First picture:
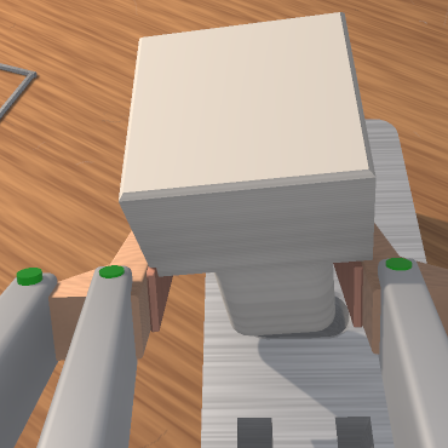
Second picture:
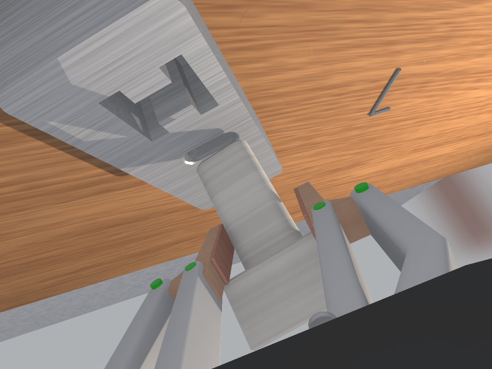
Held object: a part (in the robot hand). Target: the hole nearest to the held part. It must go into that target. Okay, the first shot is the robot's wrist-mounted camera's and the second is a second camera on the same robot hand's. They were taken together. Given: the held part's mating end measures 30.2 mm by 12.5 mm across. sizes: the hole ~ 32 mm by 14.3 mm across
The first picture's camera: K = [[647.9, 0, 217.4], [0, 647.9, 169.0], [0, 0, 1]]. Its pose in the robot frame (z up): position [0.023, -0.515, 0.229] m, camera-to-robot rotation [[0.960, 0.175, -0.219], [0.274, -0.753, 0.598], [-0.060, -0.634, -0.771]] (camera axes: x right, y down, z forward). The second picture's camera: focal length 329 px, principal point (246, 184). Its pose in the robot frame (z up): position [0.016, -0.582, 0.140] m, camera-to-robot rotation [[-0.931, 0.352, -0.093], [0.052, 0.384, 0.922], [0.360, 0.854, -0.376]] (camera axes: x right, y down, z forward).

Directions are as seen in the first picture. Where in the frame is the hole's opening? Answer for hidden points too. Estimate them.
(296, 313)
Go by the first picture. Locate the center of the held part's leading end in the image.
(282, 315)
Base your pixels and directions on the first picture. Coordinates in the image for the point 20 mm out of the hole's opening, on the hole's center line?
(298, 280)
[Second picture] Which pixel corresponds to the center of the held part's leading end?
(220, 155)
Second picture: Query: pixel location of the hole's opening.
(211, 148)
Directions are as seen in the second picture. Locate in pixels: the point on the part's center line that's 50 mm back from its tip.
(266, 239)
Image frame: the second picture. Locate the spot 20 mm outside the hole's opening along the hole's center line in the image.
(223, 179)
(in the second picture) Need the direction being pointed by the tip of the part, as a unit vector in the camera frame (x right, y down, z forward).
[-0.45, -0.81, 0.39]
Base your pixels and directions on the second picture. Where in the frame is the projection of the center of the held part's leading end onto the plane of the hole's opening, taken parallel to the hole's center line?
(215, 141)
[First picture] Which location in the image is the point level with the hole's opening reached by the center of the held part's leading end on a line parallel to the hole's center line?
(281, 329)
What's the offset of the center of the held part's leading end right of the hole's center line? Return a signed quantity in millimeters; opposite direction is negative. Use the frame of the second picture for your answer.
3
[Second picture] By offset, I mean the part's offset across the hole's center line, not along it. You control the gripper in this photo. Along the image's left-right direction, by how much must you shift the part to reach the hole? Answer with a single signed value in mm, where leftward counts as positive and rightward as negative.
+3 mm
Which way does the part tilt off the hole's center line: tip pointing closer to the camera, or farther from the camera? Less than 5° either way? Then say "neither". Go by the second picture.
neither
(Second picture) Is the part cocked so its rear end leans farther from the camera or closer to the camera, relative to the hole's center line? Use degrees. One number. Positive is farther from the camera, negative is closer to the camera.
-1.3
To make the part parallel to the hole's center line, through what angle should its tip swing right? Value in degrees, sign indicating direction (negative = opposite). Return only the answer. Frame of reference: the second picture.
5.6
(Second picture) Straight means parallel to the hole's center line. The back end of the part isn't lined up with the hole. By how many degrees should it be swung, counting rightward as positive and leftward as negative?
-5.6°
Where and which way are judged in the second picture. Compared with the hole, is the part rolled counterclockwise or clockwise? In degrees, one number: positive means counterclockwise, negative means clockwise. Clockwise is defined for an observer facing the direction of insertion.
0.4
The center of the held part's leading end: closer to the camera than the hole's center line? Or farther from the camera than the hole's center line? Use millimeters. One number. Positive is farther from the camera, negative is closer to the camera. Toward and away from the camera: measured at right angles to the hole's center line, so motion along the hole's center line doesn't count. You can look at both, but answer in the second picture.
-6
